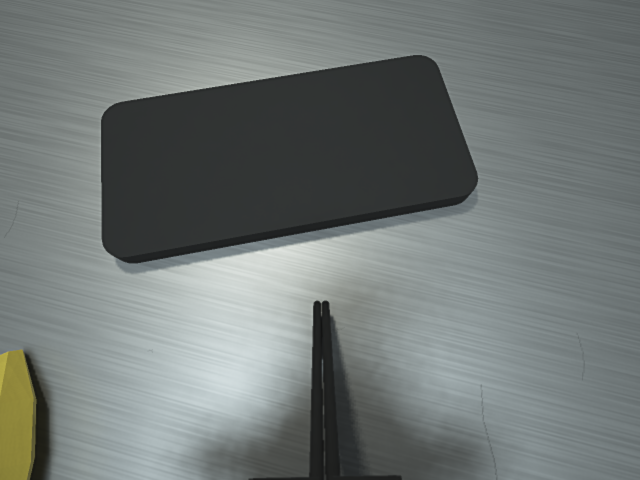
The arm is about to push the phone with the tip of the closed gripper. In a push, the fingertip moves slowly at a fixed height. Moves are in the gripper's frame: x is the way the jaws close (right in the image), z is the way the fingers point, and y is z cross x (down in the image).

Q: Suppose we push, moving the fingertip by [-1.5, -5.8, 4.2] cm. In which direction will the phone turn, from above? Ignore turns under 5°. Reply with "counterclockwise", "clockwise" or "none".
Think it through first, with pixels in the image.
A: The push goes from [321, 318] to [284, 159].
In the image, it goes mostly up.
The center of mass is at [284, 152].
The push's line passes through the center of mass.
Pushing up, through the center of mass, slides it with almost no turn.
Answer: none

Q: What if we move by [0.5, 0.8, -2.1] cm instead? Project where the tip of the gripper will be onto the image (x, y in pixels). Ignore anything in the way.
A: [337, 367]

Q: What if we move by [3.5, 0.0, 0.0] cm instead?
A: [410, 316]

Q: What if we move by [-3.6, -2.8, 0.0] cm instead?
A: [225, 254]

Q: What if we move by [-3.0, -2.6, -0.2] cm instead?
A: [239, 261]
